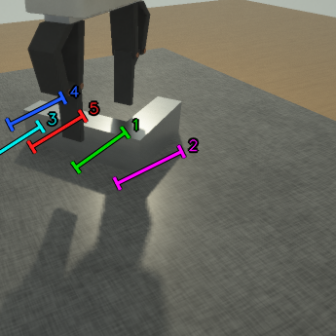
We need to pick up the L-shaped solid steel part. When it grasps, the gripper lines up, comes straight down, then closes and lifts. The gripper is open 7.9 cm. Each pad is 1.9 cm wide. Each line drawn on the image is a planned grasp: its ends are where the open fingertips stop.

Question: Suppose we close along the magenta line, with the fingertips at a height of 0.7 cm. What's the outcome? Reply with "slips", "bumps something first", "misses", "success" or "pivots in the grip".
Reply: slips
